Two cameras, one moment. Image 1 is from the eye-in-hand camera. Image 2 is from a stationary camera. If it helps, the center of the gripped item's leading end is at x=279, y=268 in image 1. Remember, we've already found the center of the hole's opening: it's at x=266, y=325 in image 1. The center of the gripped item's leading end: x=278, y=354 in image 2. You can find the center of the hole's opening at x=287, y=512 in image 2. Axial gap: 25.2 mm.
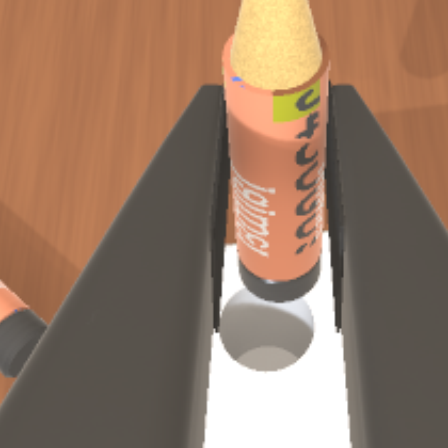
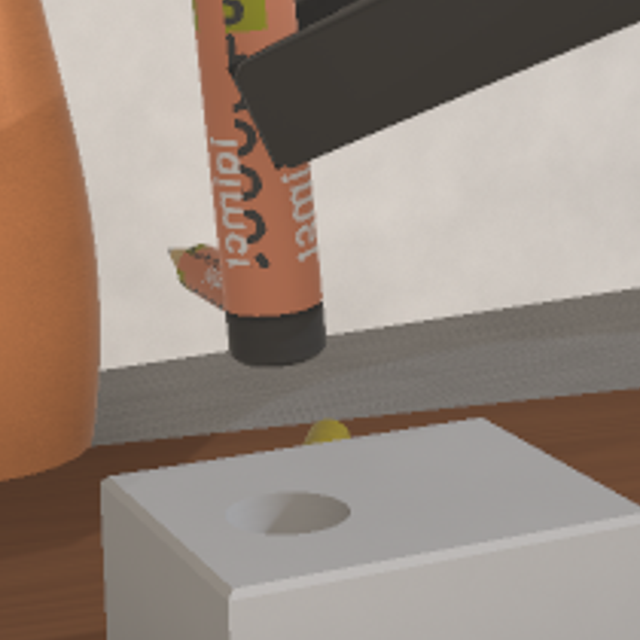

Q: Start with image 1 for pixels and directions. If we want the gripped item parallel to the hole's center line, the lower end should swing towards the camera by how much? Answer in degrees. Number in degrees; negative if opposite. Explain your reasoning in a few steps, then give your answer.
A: If it were straight, the gripped item would be seen about 27° from end-on
It's seen about 31° from end-on
Its rear end leans 31 - 27 = 4° further from the camera, so its lower end points nearer to the camera
So: -4
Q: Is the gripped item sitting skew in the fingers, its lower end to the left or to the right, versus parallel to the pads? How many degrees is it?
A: 1° right
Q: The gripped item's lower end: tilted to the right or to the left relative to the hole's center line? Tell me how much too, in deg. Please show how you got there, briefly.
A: Lower end at x=279, y=268
50 mm back along its center line: x=276, y=90
If it were straight, that would be at x=280, y=110
The difference has a component of 3.7 px to the left
At about 6.84 px/mm, that's 3.7 / 6.84 = 0.5 mm
Its rear end leans asin(0.5 / 50) = 1° that way, so its lower end points to the right
So: 1° right
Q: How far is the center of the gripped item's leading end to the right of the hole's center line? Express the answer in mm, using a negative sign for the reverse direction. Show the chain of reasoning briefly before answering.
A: Lower end at x=279, y=268, hole at x=266, y=325
Gap along the axis ≈ 25.2 mm
Pushed straight in, it lands at x=279, y=325
Its miss has a component of 12.9 px to the right
Scale that way ≈ 4.87 px/mm
Offset = 12.9 / 4.87 = 2.6 mm
So: +2.6
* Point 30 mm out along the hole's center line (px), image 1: x=265, y=257
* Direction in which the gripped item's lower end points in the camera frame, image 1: [0.01, 0.65, 0.76]
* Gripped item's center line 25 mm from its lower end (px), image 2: x=263, y=198
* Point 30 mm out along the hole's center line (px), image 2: x=282, y=328
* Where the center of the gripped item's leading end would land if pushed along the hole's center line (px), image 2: x=282, y=507
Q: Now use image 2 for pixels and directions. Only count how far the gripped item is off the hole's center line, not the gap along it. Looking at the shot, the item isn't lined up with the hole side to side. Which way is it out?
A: Left
